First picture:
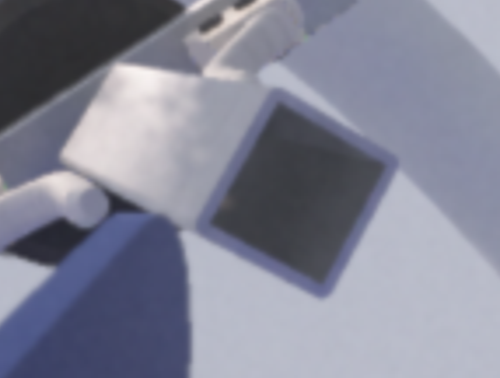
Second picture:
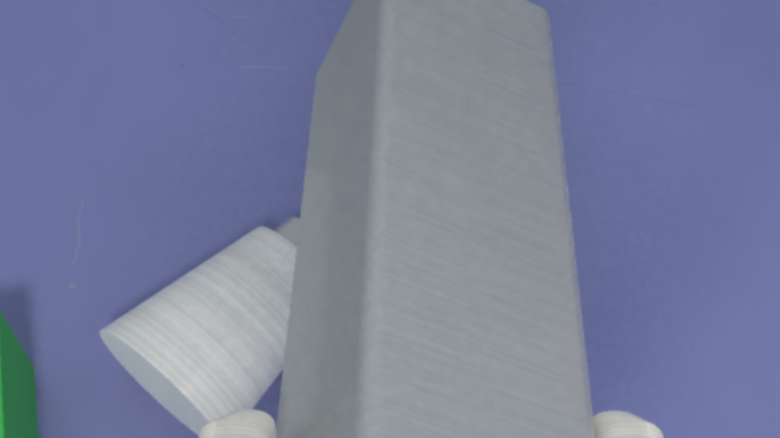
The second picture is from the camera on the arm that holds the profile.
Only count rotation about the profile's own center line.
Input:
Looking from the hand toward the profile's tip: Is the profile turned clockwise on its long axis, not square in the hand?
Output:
yes

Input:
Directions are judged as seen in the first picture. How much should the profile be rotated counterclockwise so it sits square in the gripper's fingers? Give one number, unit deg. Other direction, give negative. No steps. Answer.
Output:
-26

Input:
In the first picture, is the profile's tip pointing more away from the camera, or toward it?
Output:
toward

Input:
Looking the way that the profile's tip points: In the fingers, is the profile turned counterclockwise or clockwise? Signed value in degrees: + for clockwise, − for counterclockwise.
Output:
26

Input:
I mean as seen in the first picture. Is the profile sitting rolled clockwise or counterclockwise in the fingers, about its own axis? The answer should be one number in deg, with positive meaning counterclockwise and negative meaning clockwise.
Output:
26
